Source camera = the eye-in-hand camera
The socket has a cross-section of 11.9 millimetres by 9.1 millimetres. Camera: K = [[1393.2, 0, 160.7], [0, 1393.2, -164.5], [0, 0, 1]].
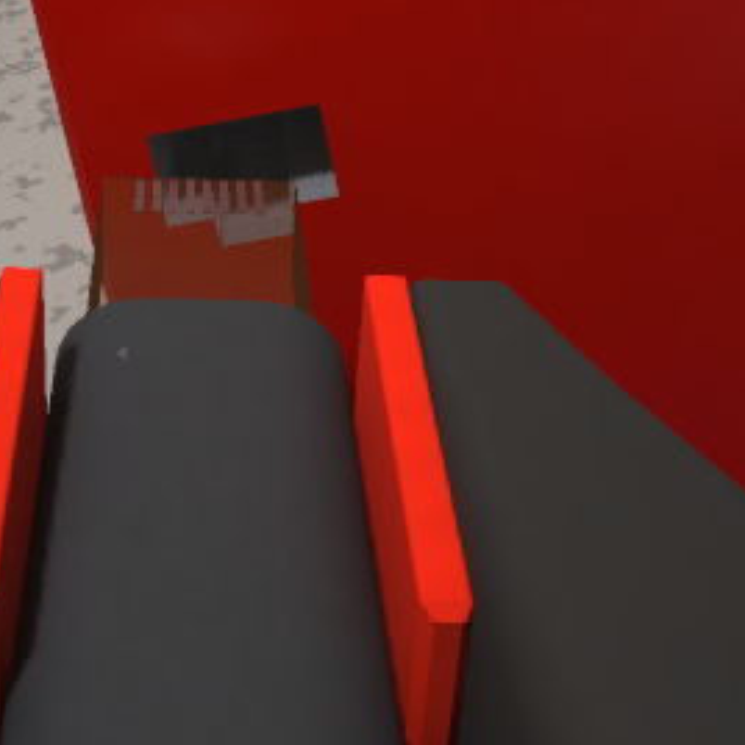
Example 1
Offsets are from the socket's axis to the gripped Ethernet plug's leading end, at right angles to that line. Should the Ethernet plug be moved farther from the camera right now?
Yes
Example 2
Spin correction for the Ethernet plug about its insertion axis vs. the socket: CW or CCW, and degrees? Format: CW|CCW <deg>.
CCW 13
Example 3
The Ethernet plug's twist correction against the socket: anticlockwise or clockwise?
The twist correction is anticlockwise.
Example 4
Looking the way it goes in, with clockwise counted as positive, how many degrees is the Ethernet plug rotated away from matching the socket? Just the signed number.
+13
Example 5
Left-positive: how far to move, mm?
-2.9 mm
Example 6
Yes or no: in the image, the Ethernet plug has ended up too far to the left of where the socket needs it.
Yes
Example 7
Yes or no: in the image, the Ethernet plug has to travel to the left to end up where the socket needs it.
No
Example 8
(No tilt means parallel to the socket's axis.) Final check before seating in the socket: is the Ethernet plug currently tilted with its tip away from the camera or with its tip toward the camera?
It is tilted with its tip 3° toward the camera.
